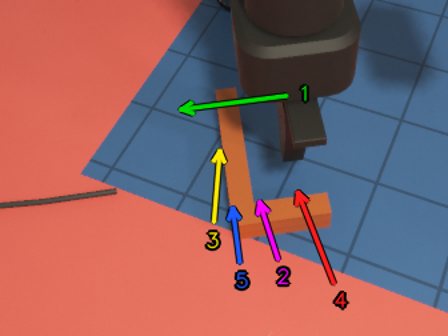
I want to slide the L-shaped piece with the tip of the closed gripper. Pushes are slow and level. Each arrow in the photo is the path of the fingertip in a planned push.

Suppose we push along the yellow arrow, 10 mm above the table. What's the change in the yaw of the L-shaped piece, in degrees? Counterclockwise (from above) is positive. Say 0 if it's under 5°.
0
